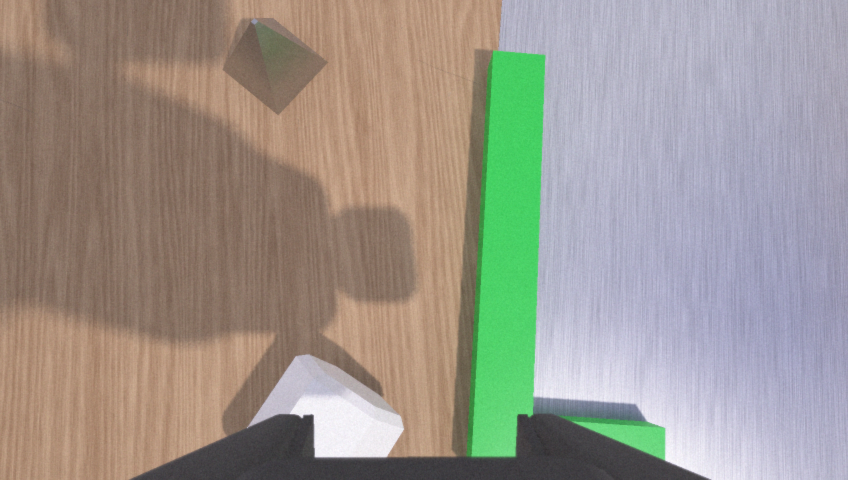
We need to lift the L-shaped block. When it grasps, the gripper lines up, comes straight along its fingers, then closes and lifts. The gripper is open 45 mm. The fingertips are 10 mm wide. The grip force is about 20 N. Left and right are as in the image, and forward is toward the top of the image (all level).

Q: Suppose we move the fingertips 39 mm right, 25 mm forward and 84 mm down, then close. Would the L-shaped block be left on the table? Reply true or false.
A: false
